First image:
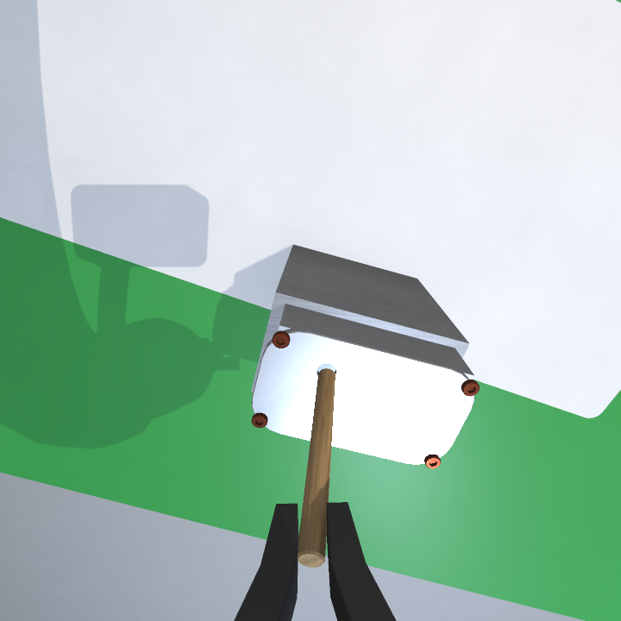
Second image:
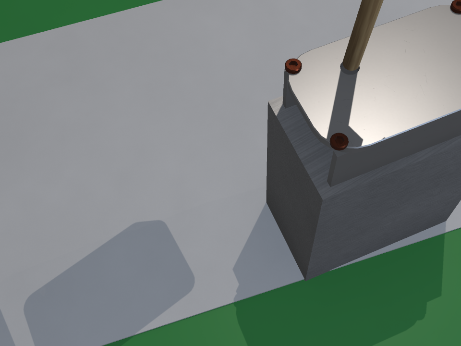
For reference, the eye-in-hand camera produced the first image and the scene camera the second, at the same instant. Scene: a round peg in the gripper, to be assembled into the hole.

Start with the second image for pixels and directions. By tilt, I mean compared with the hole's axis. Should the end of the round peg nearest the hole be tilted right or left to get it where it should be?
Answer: right
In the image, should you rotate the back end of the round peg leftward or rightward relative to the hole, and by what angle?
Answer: Leftward, 4°
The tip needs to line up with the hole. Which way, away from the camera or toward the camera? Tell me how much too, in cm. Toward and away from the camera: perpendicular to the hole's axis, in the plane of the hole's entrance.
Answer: 0.0 cm
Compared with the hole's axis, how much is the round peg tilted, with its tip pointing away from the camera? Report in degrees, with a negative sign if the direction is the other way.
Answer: 7
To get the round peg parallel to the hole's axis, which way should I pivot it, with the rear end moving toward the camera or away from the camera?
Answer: away
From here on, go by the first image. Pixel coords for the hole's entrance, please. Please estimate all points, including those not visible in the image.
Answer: (326, 371)
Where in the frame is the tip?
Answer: (326, 374)
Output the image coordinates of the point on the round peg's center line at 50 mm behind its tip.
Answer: (316, 491)
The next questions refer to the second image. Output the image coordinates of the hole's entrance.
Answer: (349, 67)
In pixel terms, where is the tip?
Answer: (350, 63)
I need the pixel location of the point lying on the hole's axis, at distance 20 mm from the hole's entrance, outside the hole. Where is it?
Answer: (357, 31)
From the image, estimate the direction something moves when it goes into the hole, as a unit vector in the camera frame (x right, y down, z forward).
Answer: [0.05, 0.49, 0.87]
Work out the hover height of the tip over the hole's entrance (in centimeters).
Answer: 0.2 cm
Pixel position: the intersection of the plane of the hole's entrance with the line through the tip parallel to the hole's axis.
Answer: (350, 67)
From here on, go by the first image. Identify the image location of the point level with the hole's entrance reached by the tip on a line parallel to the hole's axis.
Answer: (326, 372)
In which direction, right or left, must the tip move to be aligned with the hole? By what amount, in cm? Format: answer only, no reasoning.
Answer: 0.0 cm
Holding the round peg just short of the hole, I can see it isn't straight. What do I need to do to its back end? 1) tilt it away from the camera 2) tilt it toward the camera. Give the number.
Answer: 2
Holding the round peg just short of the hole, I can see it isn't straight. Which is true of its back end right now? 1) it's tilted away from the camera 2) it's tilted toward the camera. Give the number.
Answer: 1
